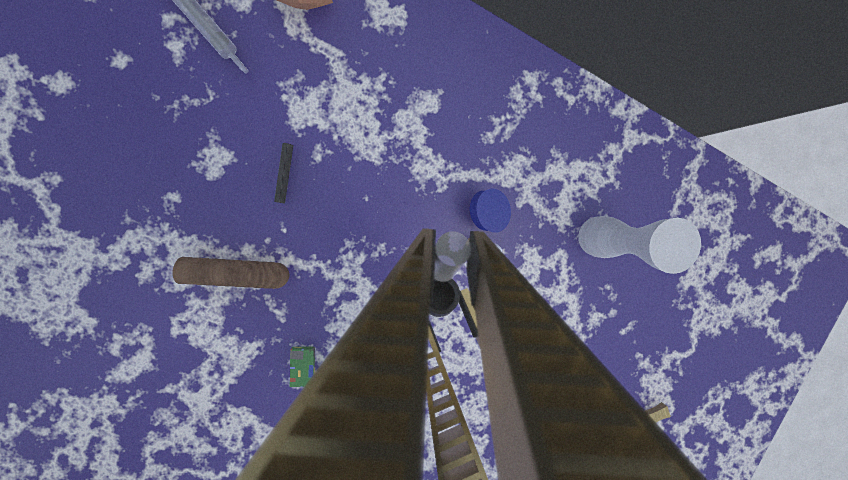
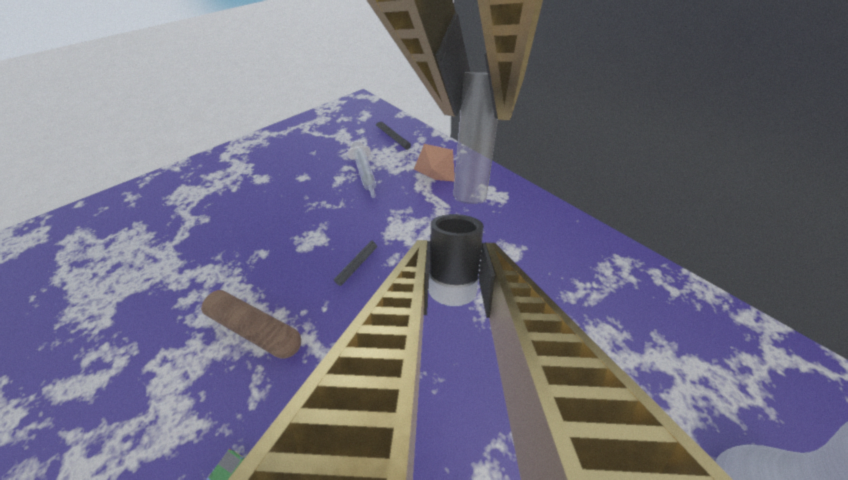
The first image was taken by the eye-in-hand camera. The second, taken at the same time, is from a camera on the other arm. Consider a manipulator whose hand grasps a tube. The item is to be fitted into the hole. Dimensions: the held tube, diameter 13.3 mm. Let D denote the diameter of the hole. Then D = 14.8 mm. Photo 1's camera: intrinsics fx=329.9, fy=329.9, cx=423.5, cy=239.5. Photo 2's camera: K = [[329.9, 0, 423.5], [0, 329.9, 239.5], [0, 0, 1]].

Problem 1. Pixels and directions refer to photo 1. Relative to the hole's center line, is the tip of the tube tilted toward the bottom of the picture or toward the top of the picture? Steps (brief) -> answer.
Tip at (442, 268)
30 mm back along its center line: (449, 256)
If it were straight, that would be at (446, 254)
The difference has a component of 2.4 px toward the bottom of the picture
At about 2.33 px/mm, that's 2.4 / 2.33 = 1.0 mm
Its rear end leans asin(1.0 / 30) = 2° that way, so its tip points toward the top of the picture
Answer: up
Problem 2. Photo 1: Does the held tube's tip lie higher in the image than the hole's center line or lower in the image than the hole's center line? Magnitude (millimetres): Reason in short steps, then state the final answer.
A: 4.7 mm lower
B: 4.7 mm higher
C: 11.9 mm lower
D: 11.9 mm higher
Tip at (442, 268), hole at (440, 294)
Gap along the axis ≈ 6.7 mm
Pushed straight in, it lands at (441, 271)
Its miss has a component of 22.8 px toward the top of the picture
Scale that way ≈ 1.92 px/mm
Offset = 22.8 / 1.92 = 11.9 mm
Answer: D
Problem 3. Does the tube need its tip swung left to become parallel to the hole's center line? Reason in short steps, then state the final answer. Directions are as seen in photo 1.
Tip at (442, 268)
30 mm back along its center line: (449, 256)
If it were straight, that would be at (446, 254)
The difference has a component of 2.9 px right
At about 2.4 px/mm, that's 2.9 / 2.4 = 1.2 mm
Its rear end leans asin(1.2 / 30) = 2° that way, so its tip points left
Answer: no
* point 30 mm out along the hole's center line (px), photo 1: (443, 285)
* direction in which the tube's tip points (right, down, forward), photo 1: [-0.04, 0.25, 0.97]
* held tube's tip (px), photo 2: (469, 198)
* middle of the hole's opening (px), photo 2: (457, 224)
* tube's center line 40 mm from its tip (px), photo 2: (482, 89)
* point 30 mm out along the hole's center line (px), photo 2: (462, 143)
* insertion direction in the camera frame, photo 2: [-0.02, 0.89, 0.45]
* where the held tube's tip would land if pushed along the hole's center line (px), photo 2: (468, 213)
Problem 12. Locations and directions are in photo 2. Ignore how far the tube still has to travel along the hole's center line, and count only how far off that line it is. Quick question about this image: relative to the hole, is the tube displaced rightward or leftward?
It's displaced rightward.
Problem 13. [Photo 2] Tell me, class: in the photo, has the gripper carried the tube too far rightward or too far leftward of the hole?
It has carried it too far rightward.
